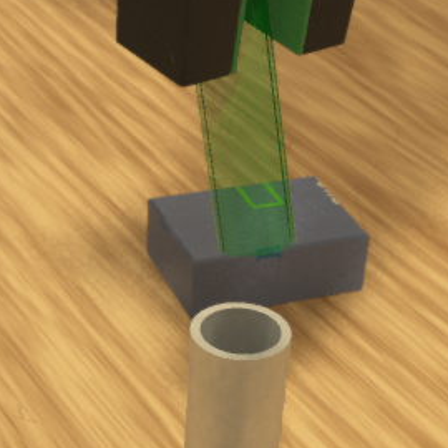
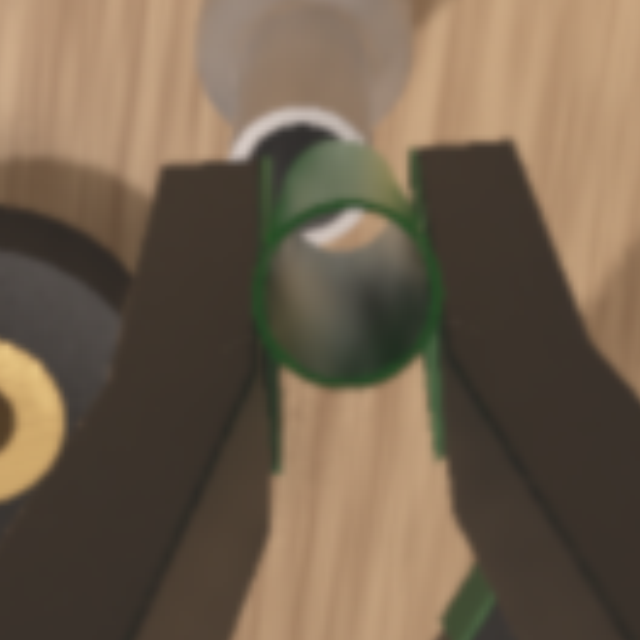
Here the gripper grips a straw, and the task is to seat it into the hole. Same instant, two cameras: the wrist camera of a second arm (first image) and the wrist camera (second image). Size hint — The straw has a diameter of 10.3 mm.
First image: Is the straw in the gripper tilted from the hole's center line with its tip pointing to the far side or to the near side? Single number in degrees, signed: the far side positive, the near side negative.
-14
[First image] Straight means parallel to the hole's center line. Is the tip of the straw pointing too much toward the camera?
Yes
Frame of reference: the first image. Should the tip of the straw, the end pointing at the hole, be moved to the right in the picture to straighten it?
No
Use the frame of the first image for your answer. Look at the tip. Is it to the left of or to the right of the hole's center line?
right
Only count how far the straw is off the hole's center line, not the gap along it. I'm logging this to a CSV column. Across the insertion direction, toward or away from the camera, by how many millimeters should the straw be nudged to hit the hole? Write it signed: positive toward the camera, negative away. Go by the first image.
4
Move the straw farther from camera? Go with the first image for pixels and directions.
No
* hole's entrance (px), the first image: [240, 330]
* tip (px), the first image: [257, 244]
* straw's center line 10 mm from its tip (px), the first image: [247, 169]
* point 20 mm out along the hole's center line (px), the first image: [251, 198]
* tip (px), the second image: [341, 198]
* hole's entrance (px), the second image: [301, 177]
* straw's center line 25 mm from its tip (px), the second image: [342, 219]
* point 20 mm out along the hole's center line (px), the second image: [298, 263]
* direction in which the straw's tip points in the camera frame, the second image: [-0.07, 0.07, 0.99]
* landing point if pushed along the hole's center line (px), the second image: [340, 153]
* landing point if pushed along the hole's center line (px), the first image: [251, 314]
